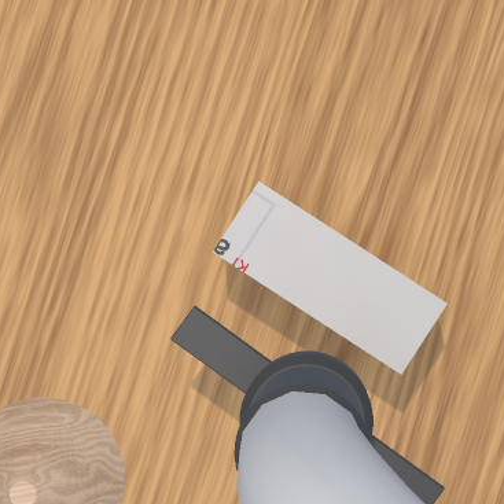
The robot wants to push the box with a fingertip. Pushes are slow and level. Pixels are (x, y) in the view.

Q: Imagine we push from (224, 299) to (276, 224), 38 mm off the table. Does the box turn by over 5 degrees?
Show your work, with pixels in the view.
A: In the view, it goes mostly up.
The center of mass is at (329, 277).
The push's line passes left of the center of mass.
Pushing up, left of the center of mass, turns it clockwise.
Answer: Yes.
